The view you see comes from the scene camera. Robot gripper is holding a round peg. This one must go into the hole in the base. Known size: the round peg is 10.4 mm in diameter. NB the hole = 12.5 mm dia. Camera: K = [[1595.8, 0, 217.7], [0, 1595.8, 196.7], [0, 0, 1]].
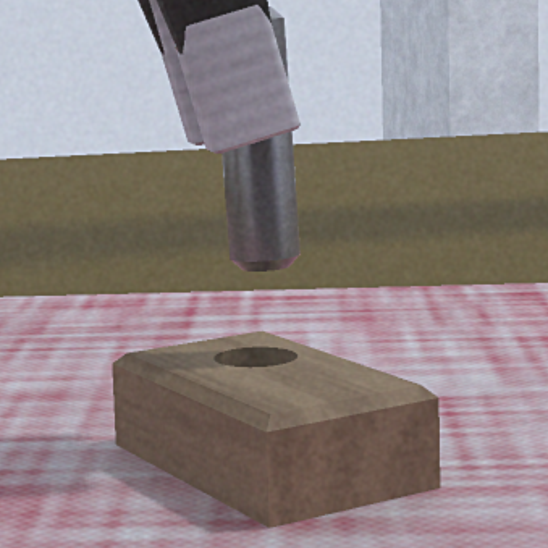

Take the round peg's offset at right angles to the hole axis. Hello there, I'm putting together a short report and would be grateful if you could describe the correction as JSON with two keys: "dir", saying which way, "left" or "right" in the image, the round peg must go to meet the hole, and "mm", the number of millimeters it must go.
{"dir": "left", "mm": 2}
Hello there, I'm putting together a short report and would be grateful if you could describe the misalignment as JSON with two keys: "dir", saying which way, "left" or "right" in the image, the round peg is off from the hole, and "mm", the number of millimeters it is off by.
{"dir": "right", "mm": 2}
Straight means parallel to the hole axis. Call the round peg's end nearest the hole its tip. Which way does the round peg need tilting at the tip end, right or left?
Left
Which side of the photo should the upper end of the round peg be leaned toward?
The right.
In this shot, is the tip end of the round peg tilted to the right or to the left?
It's tilted to the right.
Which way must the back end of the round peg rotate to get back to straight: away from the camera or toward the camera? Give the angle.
Toward the camera, 2°
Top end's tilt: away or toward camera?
away
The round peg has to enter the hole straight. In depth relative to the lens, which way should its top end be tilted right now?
Toward the lens
